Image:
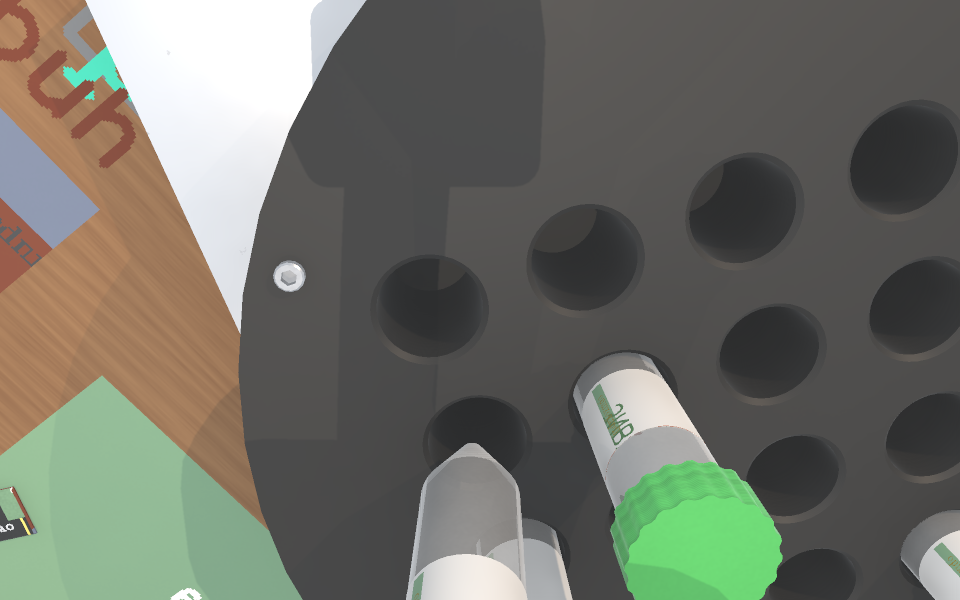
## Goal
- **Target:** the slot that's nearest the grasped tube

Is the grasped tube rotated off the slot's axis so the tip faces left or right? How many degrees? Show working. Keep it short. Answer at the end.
Tip at (472, 452)
30 mm back along its center line: (468, 550)
If it were straight, that would be at (481, 552)
The difference has a component of 12.9 px left
At about 6.2 px/mm, that's 12.9 / 6.2 = 2.1 mm
Its rear end leans asin(2.1 / 30) = 4° that way, so its tip points right
Answer: 4° right
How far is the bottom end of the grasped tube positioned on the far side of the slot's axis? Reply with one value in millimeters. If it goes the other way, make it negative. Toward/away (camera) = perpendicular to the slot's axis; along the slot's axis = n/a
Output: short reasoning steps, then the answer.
Tip at (472, 452), slot at (477, 444)
Gap along the axis ≈ 0.3 mm
Pushed straight in, it lands at (472, 451)
Its miss has a component of 6.7 px to the far side
Scale that way ≈ 4.38 px/mm
Offset = 6.7 / 4.38 = 1.5 mm
Answer: 1.5
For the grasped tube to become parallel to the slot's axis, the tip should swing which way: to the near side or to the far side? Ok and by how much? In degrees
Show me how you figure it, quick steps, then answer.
If it were straight, the grasped tube would be seen about 32° from end-on
It's seen about 31° from end-on
Its rear end leans 32 - 31 = 1° to the near side, so its tip points to the far side
Answer: 1° to the near side
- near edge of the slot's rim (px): (473, 400)
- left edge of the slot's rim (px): (428, 449)
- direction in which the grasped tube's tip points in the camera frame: [0.01, -0.34, 0.94]
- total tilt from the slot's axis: 4°
